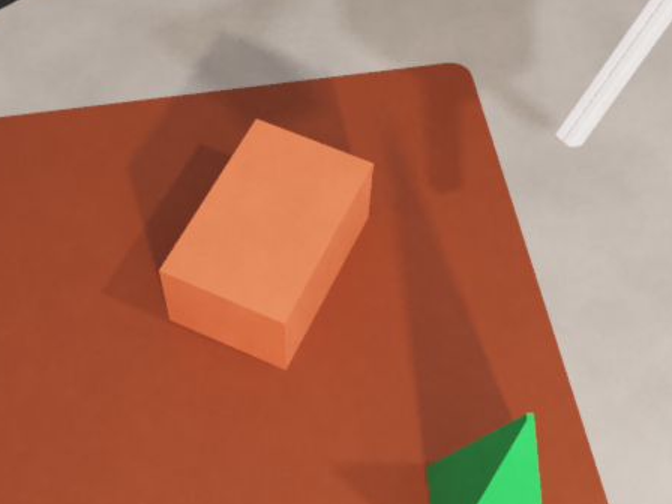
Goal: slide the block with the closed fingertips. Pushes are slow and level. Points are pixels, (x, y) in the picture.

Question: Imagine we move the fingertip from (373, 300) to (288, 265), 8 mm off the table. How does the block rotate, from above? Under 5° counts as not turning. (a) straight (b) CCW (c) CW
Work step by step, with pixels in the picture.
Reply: In the picture, it goes mostly left.
The center of mass is at (270, 242). Projected to the push's height, it's at (271, 258).
The push's line passes through the center of mass.
Pushing left, through the center of mass, slides it with almost no turn.
Answer: a
